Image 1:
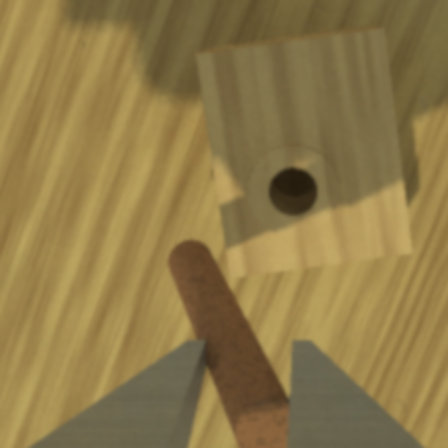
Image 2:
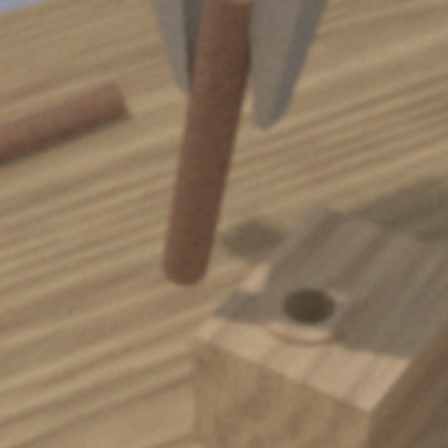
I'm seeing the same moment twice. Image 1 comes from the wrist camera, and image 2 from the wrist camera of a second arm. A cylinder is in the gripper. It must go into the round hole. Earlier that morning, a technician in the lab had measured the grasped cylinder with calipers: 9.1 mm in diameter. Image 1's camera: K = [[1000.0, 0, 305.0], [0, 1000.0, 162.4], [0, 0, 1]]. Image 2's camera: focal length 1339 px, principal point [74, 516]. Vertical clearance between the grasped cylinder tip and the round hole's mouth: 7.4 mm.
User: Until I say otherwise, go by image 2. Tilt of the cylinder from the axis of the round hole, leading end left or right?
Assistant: left
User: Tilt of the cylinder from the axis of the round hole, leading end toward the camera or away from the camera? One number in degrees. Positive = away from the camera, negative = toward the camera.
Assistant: 13
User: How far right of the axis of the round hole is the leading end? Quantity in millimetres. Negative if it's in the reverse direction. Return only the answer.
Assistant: -24.4
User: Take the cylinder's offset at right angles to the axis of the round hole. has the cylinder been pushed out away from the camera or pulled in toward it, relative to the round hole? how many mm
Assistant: pushed out away from the camera, 3.3 mm
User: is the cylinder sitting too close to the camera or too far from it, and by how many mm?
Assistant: too far from the camera, 3.3 mm
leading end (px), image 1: [190, 261]
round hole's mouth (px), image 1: [293, 191]
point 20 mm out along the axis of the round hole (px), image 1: [292, 211]
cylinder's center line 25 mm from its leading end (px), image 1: [211, 306]
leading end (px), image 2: [184, 266]
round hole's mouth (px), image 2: [308, 306]
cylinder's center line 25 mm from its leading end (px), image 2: [200, 183]
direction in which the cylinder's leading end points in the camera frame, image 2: [-0.04, 0.43, 0.90]
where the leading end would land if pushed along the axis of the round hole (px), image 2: [185, 295]
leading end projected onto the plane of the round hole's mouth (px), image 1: [194, 252]
